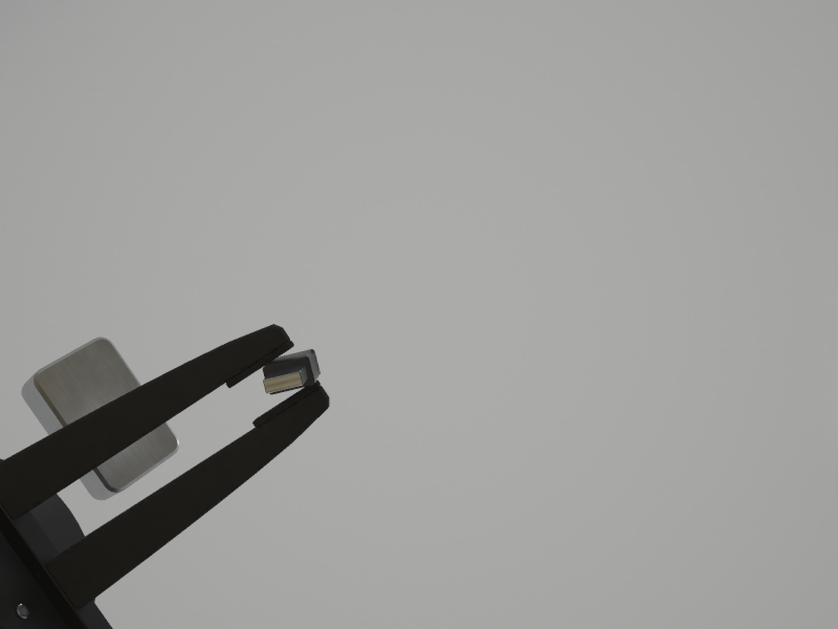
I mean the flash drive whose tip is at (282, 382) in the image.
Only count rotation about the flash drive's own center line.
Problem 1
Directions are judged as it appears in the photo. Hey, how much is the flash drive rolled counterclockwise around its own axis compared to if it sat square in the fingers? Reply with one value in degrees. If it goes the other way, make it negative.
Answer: -20

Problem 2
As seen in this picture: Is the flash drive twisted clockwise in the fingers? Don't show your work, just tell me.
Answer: yes

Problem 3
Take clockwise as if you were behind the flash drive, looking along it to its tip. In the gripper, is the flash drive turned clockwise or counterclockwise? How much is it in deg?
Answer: counterclockwise, 20°
